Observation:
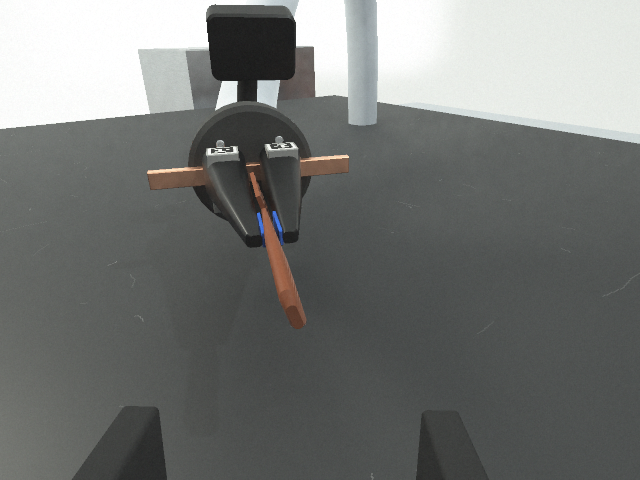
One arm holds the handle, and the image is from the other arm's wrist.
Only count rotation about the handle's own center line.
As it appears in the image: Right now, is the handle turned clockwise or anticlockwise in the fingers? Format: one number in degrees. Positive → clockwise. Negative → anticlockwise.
-17
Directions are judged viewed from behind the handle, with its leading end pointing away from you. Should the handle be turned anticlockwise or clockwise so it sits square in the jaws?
Anticlockwise
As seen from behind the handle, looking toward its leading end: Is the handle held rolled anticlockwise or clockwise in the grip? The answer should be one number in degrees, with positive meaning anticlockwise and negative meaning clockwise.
-17
